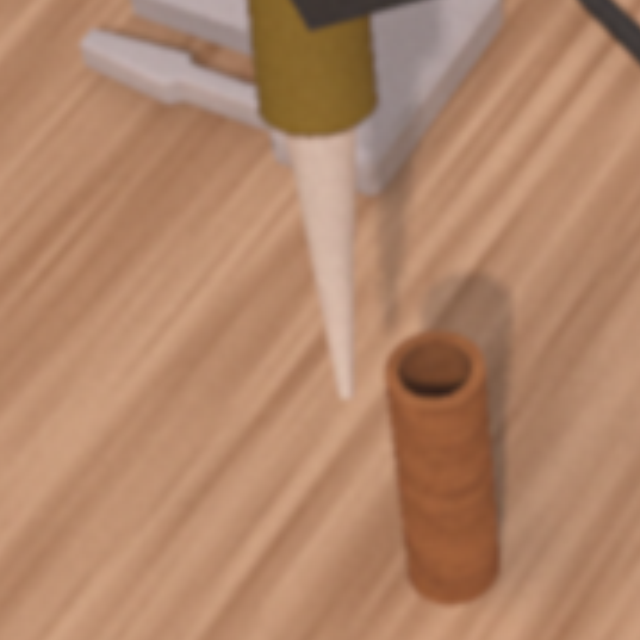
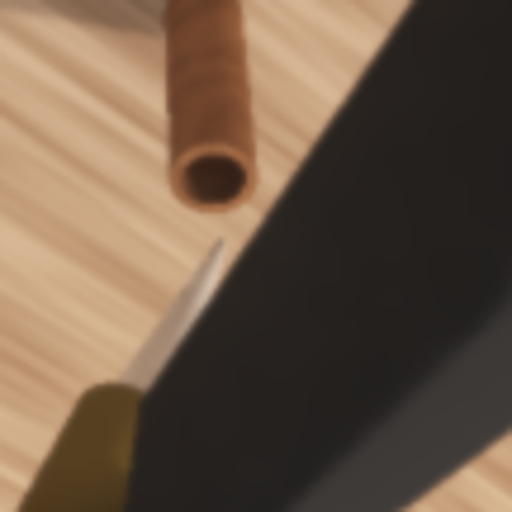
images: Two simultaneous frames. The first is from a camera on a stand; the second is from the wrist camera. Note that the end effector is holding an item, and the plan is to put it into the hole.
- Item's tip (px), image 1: [346, 395]
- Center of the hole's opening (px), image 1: [434, 369]
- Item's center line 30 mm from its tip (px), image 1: [321, 136]
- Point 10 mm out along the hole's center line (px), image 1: [428, 308]
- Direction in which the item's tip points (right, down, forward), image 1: [-0.01, 0.89, 0.45]
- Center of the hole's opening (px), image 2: [213, 179]
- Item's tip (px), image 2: [222, 242]
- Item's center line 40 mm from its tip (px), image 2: [104, 467]
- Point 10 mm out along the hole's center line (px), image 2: [216, 235]
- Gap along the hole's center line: 0.4 mm
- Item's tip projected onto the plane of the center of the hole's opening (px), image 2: [222, 240]
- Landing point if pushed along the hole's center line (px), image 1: [346, 397]

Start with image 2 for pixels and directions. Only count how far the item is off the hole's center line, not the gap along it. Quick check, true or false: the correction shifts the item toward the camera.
True

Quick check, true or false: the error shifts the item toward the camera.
False

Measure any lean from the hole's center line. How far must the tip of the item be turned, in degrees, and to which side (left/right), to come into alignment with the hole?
19 degrees, left

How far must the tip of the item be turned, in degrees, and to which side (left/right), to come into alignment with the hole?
19 degrees, left

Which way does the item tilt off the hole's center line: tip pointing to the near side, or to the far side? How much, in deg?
Far side, 5°

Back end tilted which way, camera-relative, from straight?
Toward the camera.

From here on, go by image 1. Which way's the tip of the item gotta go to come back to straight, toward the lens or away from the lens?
Away

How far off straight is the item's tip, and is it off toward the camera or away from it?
20°, toward the camera

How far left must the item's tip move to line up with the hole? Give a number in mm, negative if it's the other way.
-9.1

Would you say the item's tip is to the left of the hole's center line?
Yes
